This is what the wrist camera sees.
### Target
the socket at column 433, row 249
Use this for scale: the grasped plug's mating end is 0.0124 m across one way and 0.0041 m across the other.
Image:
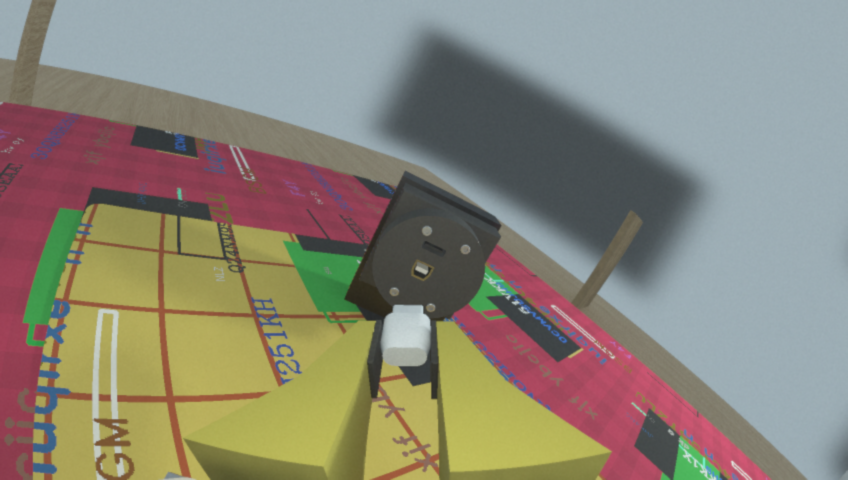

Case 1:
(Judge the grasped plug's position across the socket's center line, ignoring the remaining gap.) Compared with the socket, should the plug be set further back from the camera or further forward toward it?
Further forward

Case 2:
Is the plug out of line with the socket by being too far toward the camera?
No

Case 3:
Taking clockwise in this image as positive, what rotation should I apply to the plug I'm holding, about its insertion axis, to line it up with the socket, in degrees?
+27°

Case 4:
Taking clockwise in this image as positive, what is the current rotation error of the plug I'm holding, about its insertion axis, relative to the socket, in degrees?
-27°

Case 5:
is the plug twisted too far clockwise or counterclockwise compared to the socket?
counterclockwise

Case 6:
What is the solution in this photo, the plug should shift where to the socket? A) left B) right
B

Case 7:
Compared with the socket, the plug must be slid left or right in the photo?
Right
